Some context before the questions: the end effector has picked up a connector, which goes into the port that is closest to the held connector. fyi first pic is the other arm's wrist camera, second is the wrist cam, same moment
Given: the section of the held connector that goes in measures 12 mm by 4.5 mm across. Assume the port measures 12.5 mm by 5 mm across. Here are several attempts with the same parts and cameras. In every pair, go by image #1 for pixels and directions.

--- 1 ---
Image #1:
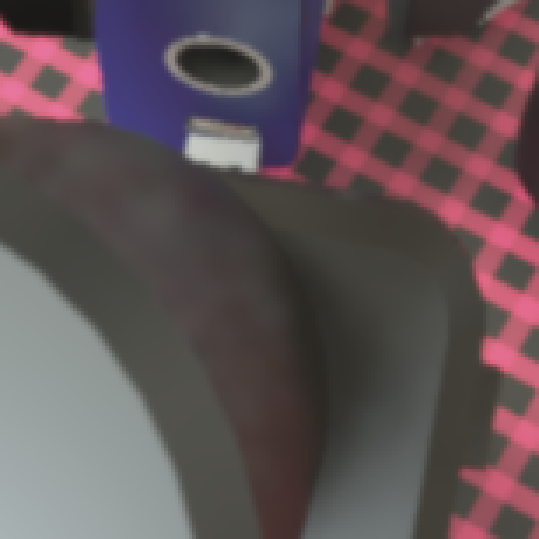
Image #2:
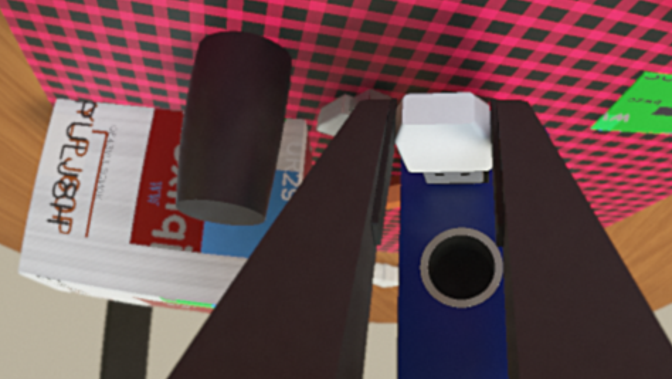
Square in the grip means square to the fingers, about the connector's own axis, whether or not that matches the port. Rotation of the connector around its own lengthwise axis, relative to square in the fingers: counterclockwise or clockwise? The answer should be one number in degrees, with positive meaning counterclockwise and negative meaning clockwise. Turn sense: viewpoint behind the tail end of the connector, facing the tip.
0
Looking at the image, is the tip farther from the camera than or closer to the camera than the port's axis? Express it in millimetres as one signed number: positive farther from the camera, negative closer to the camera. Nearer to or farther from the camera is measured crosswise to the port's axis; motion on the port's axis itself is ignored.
-1.3
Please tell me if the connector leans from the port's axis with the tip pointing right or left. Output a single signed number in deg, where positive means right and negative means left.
-2
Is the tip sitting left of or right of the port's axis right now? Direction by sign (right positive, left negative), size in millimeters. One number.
1.0
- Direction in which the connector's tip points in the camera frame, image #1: [0.13, -0.88, 0.45]
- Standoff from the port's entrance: 3.4 mm

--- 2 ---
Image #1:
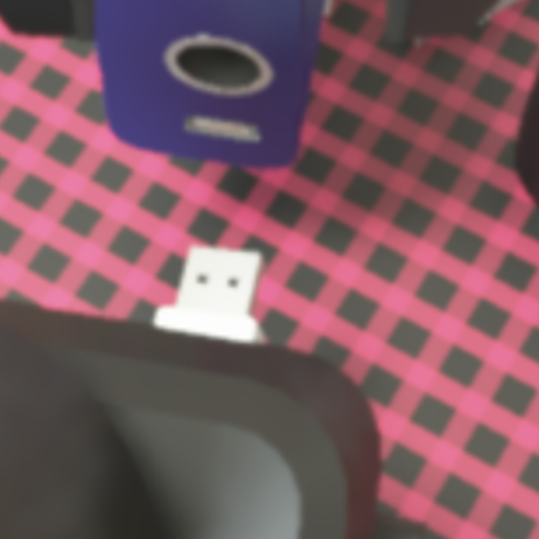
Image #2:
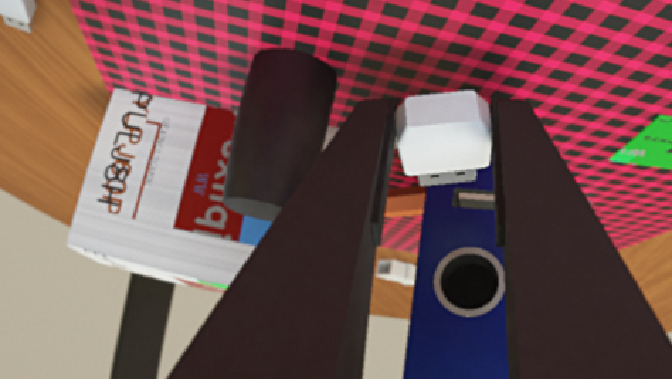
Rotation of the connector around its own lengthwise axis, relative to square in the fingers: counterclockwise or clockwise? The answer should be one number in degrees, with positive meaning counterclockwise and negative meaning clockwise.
7
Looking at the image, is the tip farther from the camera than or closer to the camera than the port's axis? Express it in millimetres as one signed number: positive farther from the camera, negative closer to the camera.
-2.8
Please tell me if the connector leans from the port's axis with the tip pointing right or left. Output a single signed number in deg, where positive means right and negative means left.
3
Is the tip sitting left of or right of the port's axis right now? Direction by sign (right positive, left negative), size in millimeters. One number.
5.5
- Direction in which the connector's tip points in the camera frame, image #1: [0.22, -0.87, 0.44]
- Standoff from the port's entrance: 24.3 mm

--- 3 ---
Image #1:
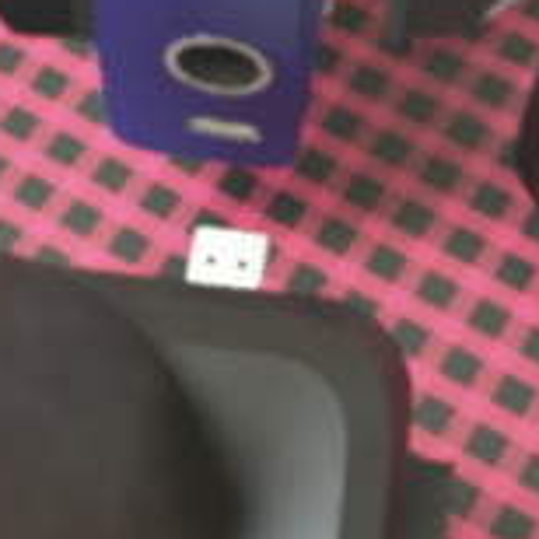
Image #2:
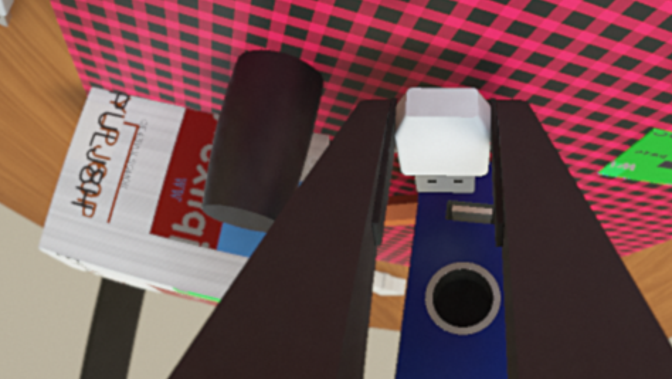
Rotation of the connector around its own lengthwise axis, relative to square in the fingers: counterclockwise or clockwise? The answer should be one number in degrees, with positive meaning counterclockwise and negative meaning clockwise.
0
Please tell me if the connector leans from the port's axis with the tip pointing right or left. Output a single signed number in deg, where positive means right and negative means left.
0
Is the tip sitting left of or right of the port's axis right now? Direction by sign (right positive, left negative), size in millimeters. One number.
5.8
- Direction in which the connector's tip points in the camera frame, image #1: [0.17, -0.91, 0.37]
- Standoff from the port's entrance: 19.6 mm
